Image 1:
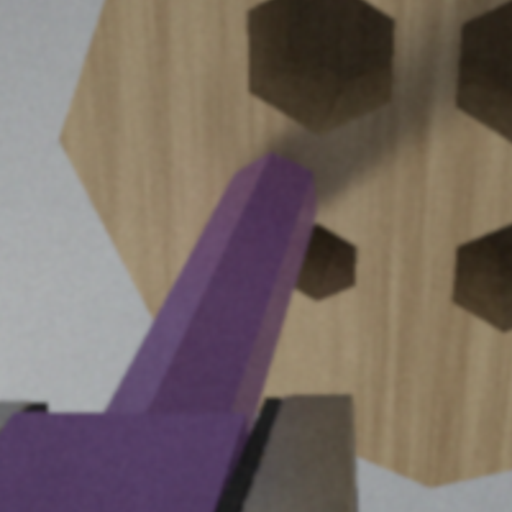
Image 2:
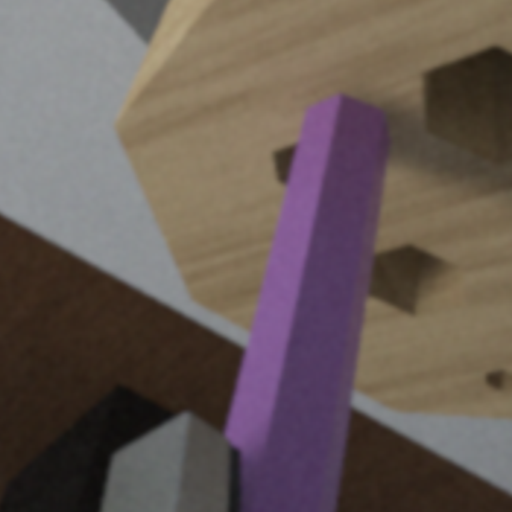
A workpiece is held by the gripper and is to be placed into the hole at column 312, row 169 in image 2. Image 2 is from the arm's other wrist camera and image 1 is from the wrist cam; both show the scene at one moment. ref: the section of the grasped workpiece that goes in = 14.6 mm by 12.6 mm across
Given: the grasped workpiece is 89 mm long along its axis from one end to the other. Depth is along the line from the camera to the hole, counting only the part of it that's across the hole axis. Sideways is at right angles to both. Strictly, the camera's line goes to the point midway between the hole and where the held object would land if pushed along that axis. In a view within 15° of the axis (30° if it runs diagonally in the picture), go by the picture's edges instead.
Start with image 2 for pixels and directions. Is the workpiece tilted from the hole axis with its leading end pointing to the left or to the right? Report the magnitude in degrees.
Right, 1°

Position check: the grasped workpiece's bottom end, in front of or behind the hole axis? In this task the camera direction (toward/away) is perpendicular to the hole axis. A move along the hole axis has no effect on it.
In front

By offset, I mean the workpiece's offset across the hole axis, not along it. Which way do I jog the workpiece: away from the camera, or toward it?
away

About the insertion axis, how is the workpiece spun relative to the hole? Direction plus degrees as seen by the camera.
CCW 5°

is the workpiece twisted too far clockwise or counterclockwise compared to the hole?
counterclockwise

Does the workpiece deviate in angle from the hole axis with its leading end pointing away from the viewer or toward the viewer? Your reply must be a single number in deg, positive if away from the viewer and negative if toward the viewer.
-3

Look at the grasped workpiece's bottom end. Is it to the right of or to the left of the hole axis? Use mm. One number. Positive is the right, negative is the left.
4.5
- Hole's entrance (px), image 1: x=317, y=263
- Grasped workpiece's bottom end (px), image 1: x=275, y=193
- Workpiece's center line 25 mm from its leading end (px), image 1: x=240, y=277
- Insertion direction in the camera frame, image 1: [0.08, -0.37, 0.93]
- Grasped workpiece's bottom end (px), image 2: x=348, y=124
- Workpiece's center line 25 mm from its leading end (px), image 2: x=321, y=263
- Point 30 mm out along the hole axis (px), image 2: x=277, y=333
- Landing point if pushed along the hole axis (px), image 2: x=349, y=122
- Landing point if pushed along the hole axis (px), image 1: x=276, y=192

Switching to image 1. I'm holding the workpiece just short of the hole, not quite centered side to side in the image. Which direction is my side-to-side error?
Leftward.
